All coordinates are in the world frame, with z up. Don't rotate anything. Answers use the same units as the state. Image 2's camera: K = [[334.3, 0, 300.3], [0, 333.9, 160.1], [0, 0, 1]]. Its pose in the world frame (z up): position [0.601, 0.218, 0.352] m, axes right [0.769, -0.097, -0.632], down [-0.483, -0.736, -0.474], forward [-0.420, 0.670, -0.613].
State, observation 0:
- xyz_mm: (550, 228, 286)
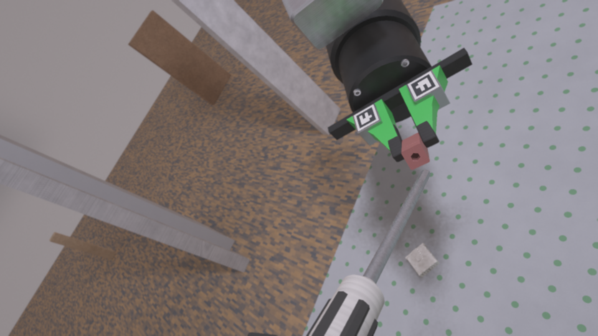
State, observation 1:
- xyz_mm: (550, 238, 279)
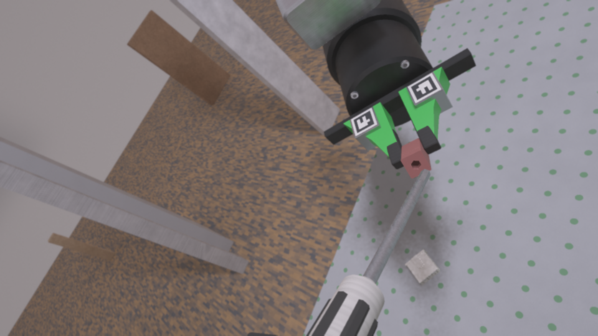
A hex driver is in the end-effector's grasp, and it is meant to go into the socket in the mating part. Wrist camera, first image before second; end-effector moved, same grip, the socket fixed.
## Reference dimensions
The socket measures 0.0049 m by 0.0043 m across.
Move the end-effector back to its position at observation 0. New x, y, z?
(550, 228, 286)
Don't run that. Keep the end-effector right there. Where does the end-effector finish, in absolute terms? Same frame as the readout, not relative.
(550, 238, 279)
